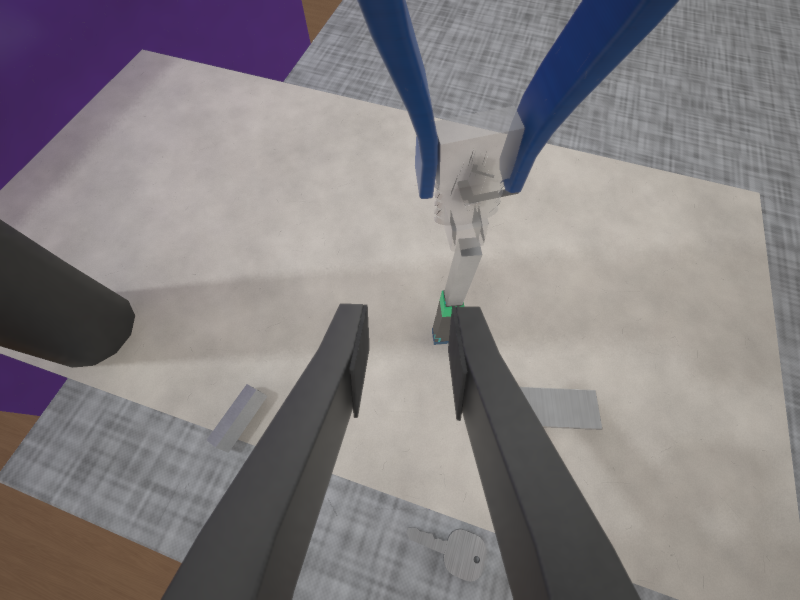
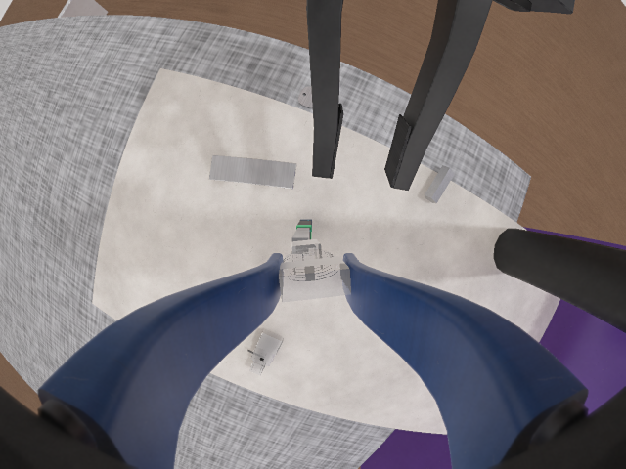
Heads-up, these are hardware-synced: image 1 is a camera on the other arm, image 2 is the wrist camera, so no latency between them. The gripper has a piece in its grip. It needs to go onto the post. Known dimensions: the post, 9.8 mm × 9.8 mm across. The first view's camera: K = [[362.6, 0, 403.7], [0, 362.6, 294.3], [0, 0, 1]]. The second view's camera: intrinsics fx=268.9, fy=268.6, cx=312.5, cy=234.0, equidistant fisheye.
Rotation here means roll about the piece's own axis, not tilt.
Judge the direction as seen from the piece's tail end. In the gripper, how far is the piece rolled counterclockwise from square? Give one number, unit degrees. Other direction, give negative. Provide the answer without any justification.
+5
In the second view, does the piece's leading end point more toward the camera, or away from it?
Away
